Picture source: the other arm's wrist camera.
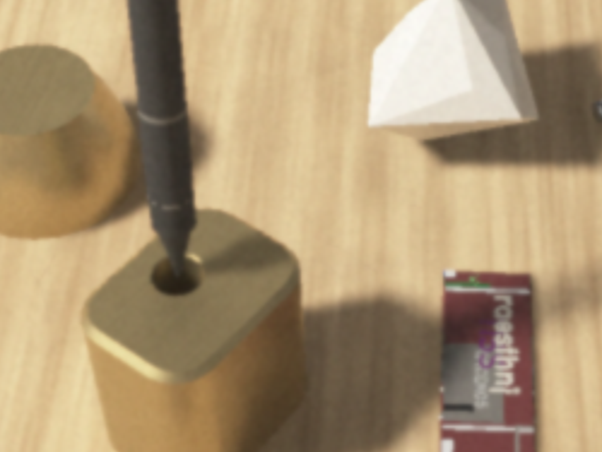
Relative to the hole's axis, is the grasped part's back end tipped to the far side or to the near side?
far side
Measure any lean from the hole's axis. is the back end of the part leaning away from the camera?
yes
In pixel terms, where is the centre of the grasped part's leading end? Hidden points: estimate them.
(178, 275)
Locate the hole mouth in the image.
(177, 274)
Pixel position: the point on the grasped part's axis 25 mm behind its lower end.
(170, 186)
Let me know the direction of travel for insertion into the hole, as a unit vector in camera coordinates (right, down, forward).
[-0.01, 0.65, 0.76]
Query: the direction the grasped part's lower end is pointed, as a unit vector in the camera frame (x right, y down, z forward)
[-0.02, 0.74, 0.67]
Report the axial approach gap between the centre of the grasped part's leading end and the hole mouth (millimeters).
0.2
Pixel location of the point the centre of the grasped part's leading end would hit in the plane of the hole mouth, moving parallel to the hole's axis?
(178, 275)
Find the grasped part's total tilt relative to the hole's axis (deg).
7.1
